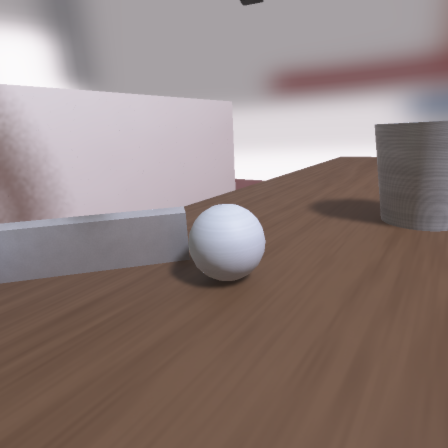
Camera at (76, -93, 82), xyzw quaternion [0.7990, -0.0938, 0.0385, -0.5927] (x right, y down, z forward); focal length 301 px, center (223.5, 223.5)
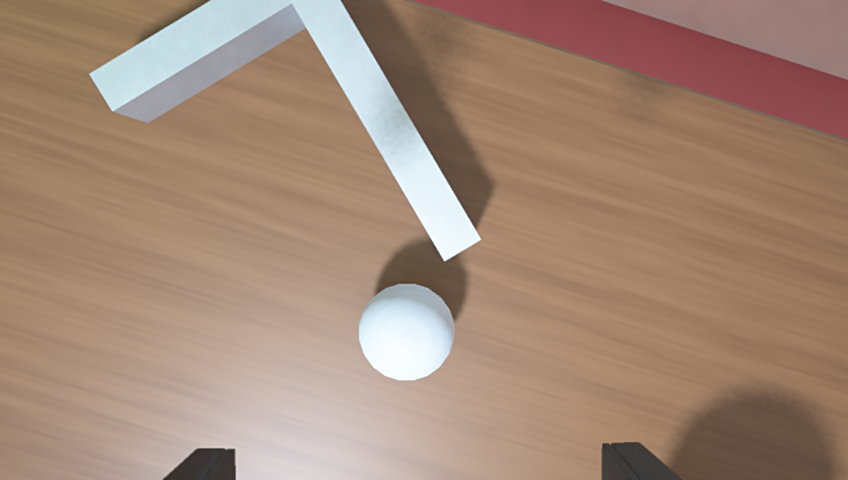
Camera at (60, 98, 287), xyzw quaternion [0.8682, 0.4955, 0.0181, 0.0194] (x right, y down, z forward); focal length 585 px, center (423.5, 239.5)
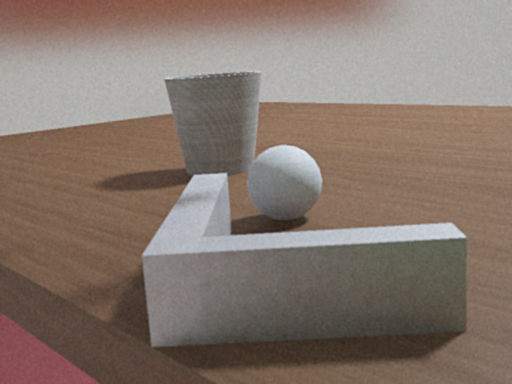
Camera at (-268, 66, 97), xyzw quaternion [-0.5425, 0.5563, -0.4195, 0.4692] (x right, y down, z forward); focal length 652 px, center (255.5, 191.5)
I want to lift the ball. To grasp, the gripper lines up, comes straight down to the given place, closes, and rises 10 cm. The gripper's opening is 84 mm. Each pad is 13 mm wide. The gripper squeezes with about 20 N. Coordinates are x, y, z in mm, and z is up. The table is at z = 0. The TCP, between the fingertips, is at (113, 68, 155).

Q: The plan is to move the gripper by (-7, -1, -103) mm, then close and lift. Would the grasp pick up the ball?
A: No.
